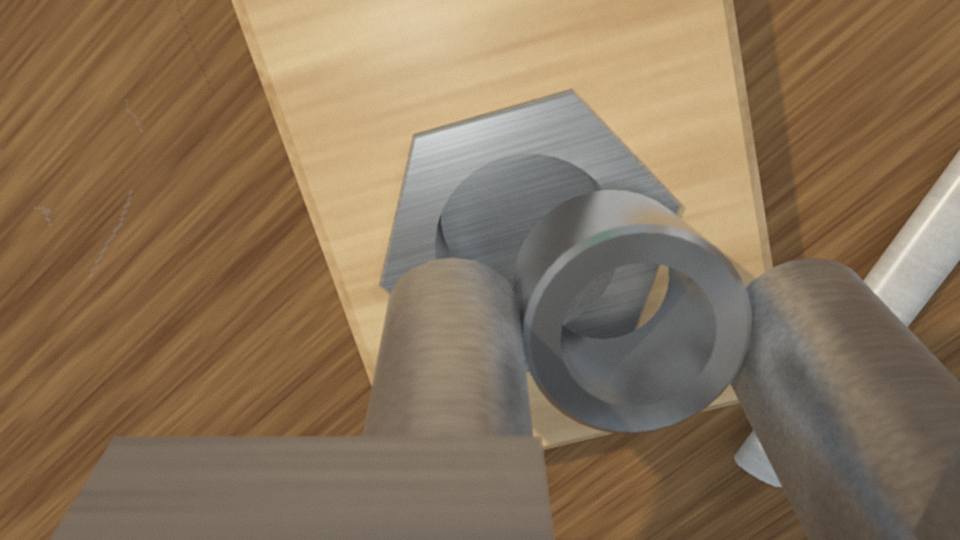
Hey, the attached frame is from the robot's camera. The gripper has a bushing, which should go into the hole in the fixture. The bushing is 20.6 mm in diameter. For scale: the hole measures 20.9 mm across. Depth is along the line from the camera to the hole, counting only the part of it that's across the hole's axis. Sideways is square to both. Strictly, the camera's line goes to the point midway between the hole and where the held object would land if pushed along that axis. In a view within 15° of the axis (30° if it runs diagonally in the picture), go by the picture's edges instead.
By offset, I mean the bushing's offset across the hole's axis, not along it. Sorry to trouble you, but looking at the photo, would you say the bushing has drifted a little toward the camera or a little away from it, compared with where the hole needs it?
away
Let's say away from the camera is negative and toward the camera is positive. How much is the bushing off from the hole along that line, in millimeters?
-7 mm
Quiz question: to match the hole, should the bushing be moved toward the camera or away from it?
Toward it
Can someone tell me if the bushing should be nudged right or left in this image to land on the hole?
It should be nudged left.
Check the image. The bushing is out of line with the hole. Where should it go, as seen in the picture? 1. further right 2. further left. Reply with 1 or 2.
2
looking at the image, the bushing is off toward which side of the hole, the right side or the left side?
the right side
